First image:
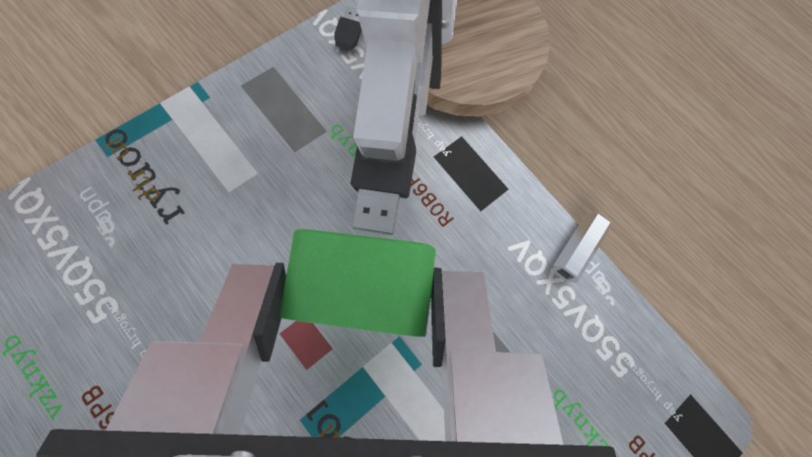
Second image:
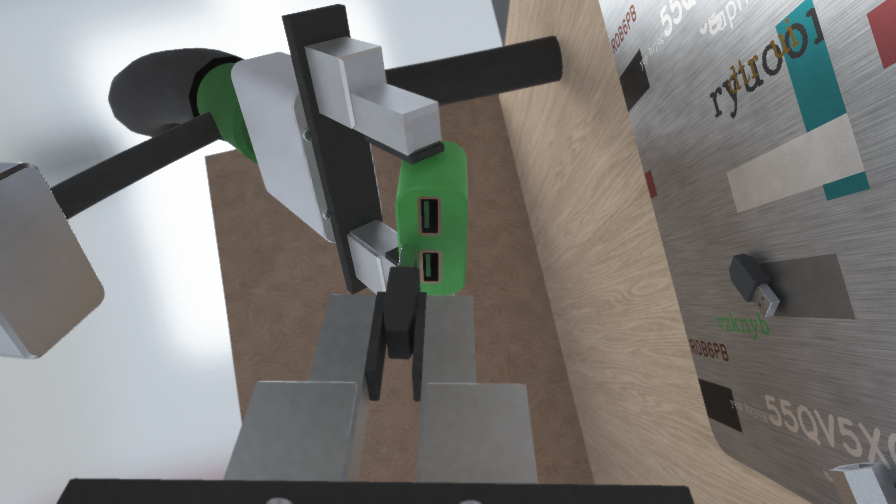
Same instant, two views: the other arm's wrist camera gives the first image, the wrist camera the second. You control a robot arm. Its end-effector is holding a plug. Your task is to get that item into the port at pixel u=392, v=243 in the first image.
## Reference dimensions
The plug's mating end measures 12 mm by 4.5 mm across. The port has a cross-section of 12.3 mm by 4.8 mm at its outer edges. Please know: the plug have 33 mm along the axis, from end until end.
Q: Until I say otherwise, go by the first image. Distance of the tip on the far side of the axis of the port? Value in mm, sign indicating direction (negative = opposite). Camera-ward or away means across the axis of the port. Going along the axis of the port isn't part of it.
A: -5
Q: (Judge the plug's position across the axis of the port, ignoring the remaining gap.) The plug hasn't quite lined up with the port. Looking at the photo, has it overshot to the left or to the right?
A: It has overshot to the left.
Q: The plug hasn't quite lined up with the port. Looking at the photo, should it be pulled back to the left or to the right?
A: It should be pulled back to the right.
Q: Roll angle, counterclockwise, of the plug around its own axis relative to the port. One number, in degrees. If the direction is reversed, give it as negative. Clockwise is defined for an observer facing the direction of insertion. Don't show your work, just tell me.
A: 0
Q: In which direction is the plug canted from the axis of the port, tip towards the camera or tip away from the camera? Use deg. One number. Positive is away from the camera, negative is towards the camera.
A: 2
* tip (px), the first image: (373,231)
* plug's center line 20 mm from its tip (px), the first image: (384,166)
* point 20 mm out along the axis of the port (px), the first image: (401,180)
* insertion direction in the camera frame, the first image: [-0.13, 0.98, -0.16]
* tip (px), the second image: (410,257)
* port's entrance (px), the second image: (430,267)
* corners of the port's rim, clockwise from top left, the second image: (422,252), (438,252), (438,281), (423,281)
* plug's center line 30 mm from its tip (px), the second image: (399,336)
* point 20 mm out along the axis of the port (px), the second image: (428,314)
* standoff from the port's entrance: 2 mm
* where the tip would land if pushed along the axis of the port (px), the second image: (410,253)
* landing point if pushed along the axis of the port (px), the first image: (372,238)
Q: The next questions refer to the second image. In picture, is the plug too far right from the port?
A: No
